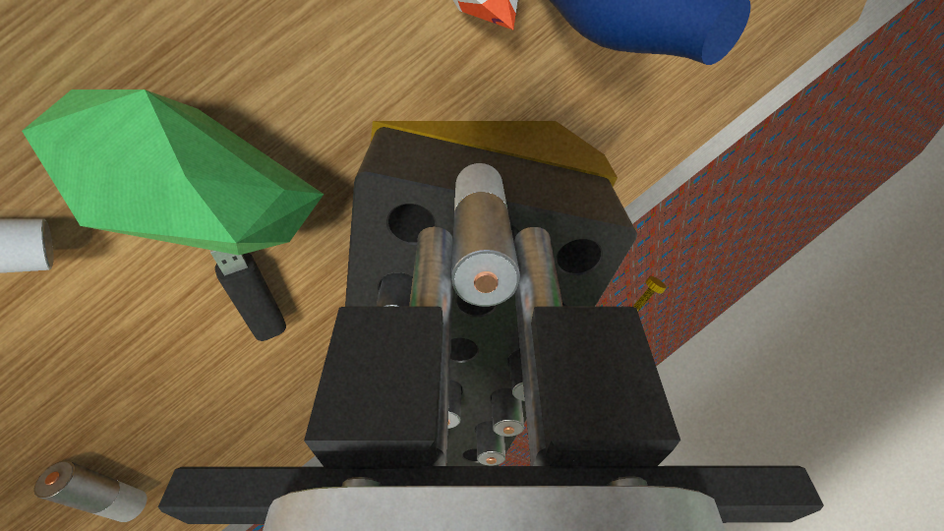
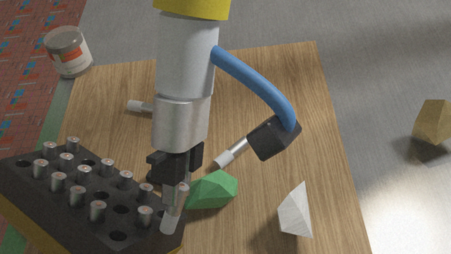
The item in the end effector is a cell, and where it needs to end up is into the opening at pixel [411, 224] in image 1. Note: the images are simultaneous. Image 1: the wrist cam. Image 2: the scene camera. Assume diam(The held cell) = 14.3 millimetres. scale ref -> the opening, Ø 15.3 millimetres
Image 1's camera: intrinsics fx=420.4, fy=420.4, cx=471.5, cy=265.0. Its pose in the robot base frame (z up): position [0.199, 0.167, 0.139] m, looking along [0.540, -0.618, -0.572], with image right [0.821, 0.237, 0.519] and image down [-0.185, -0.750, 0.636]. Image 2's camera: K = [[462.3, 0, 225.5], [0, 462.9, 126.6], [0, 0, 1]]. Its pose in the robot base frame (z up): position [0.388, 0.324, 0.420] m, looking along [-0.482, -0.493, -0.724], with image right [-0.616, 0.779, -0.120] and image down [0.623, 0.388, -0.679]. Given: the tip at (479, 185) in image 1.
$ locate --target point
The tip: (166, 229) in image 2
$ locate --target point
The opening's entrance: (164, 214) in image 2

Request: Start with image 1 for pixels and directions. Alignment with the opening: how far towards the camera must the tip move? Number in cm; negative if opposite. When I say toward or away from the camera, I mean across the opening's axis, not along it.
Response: -1.75

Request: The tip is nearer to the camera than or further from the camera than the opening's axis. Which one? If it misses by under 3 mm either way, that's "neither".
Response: nearer

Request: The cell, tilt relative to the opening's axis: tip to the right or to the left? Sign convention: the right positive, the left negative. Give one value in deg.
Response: 0

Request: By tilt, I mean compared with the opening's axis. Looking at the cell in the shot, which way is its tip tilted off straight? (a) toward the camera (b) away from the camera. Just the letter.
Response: b
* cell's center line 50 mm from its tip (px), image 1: (485, 280)
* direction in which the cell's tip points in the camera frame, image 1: [-0.01, -0.55, 0.83]
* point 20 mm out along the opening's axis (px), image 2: (168, 196)
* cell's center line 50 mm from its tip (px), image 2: (181, 185)
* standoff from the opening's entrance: 0.08 cm
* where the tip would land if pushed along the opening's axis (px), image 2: (166, 230)
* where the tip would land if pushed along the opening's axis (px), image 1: (479, 184)
